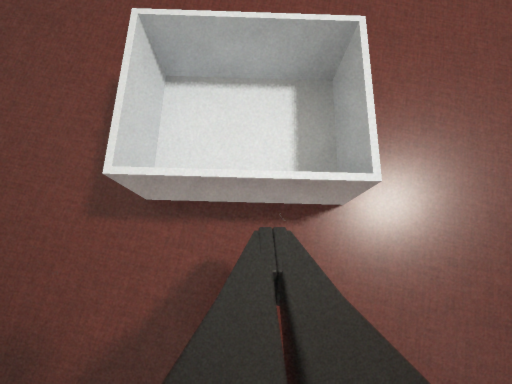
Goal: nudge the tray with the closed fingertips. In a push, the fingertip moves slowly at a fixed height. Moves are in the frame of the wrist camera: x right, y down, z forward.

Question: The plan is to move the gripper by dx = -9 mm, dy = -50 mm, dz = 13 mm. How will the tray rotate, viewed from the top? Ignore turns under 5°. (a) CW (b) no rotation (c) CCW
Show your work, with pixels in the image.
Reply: The push goes from (271, 243) to (254, 147).
In the image, it goes mostly up.
The center of mass is at (247, 120). Projected to the push's height, it's at (246, 94).
The push's line passes through the center of mass.
Pushing up, through the center of mass, slides it with almost no turn.
Answer: b

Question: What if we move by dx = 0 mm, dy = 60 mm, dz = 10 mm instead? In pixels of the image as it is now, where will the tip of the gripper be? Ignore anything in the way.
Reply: (270, 350)
